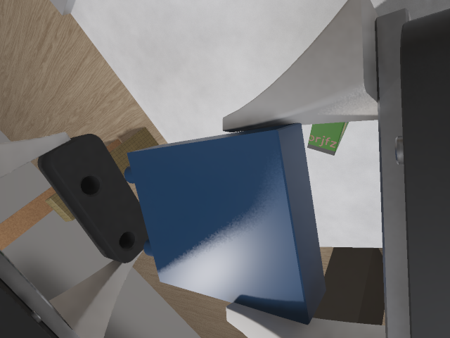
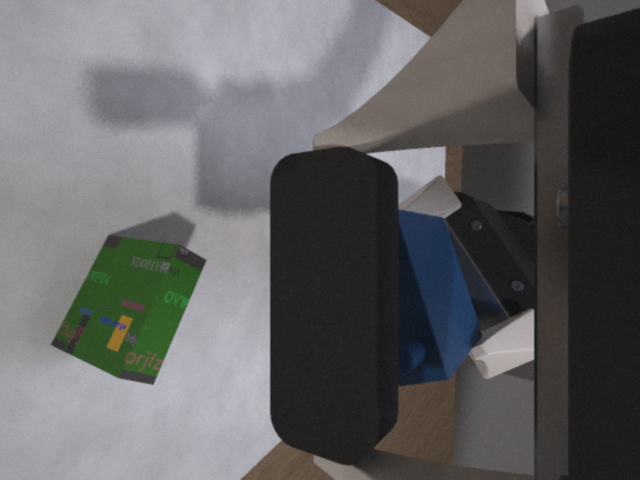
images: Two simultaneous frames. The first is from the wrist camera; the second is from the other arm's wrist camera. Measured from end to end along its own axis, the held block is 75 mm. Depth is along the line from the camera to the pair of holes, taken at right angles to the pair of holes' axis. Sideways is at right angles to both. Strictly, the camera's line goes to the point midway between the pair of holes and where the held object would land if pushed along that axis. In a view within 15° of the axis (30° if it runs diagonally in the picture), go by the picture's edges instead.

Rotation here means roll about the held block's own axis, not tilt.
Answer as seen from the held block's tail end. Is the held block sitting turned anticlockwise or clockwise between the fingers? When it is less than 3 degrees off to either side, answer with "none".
Anticlockwise
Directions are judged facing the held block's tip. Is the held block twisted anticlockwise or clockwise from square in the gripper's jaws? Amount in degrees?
15 degrees clockwise
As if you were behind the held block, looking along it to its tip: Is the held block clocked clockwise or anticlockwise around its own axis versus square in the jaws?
Anticlockwise
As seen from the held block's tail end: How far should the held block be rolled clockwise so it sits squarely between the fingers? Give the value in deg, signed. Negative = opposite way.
15
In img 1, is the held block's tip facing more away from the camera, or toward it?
Away
